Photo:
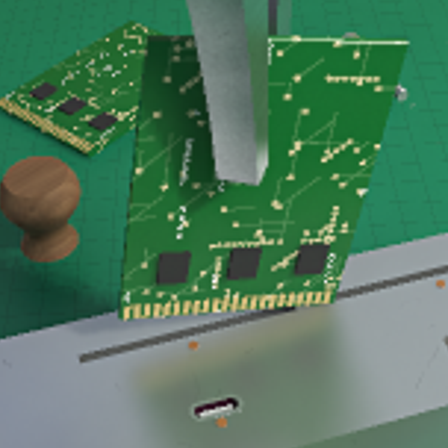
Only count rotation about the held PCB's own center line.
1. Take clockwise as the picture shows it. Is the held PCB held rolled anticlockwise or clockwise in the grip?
anticlockwise
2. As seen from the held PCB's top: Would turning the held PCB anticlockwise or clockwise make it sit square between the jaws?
clockwise
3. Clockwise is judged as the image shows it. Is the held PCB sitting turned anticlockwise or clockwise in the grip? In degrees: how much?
anticlockwise, 31 deg
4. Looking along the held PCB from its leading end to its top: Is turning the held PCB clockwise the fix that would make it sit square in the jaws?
no
